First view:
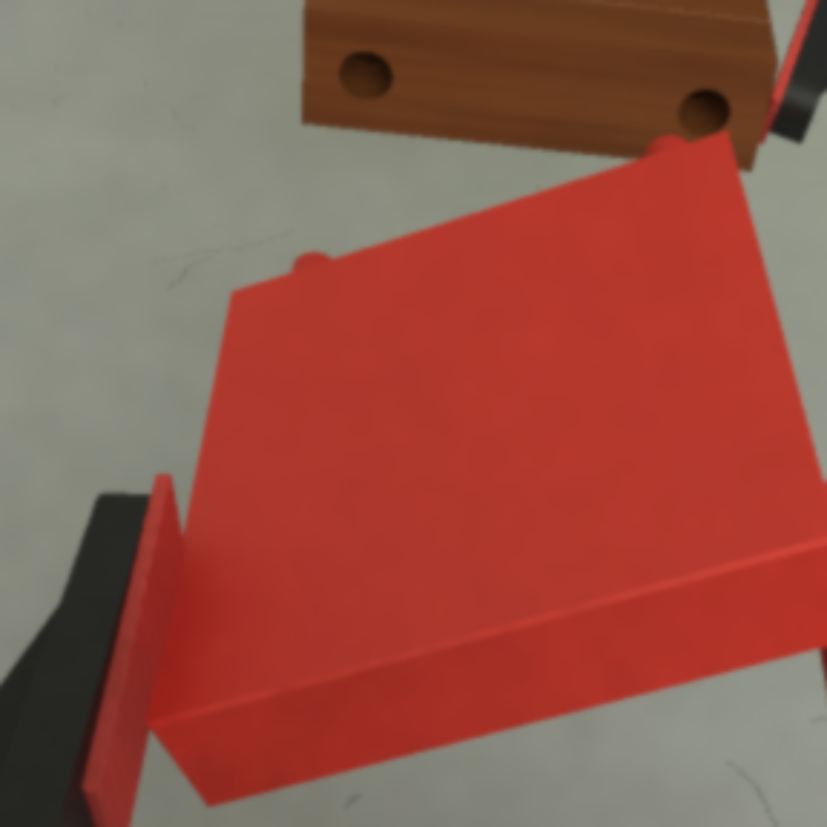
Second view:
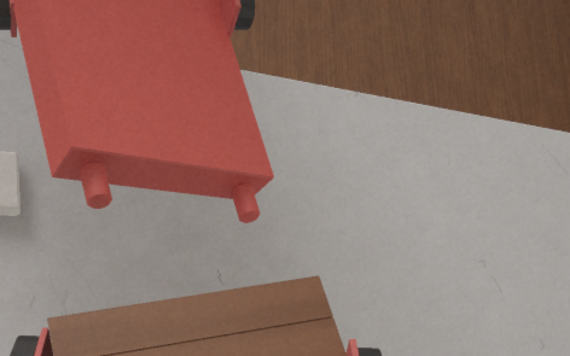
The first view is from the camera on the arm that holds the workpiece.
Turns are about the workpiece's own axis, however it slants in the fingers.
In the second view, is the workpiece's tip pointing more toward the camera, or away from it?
Toward
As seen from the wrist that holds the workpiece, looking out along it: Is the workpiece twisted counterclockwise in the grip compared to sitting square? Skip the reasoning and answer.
Yes
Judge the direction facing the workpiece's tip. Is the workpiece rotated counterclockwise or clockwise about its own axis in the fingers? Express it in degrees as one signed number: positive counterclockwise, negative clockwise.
-19.8
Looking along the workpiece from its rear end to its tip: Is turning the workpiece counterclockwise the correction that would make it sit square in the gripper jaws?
No
